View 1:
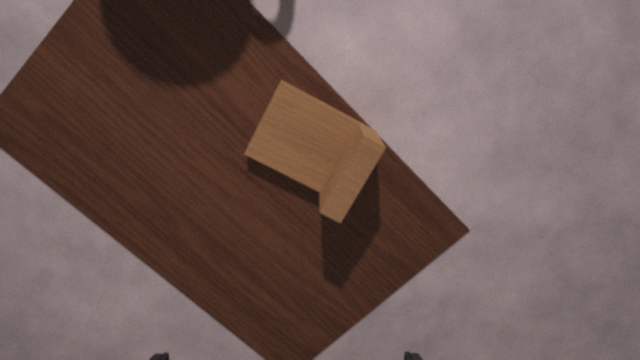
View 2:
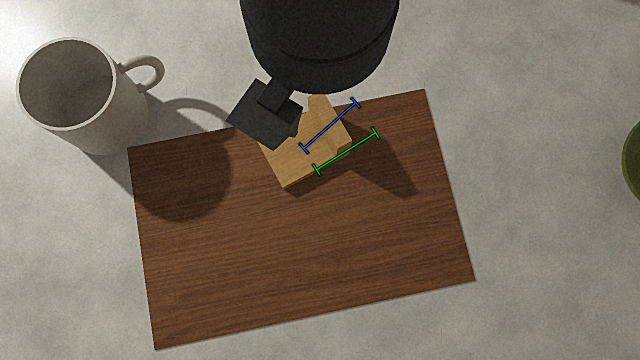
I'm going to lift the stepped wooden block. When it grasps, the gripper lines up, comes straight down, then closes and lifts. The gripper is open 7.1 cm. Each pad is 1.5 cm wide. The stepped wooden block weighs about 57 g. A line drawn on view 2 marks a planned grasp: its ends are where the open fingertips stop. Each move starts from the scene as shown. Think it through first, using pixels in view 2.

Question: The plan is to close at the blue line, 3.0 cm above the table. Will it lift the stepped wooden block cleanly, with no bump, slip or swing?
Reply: Open fingertips: (303, 148) and (355, 102)
Way in: clear.
The fingers overlap it by 2.2 cm from their tips.
Width at the pads: 1.9 cm
Once gripped, the pads press on it head-on.
Weight: about 57 g
Center of mass: (313, 138), 1.8 cm horizontally from the middle of where it's gripped
The pads can hold that.
Answer: Yes.

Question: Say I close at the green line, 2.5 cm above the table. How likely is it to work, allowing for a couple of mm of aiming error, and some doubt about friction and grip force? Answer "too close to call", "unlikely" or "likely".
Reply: Open fingertips: (316, 169) and (375, 132)
Way in: clear.
The fingers overlap it by 2.8 cm from their tips.
Width at the pads: 1.5 cm
Once gripped, the pads press on it head-on.
Weight: about 57 g
Center of mass: (313, 138), 3.4 cm horizontally from the middle of where it's gripped
The pads can hold that.
Answer: likely
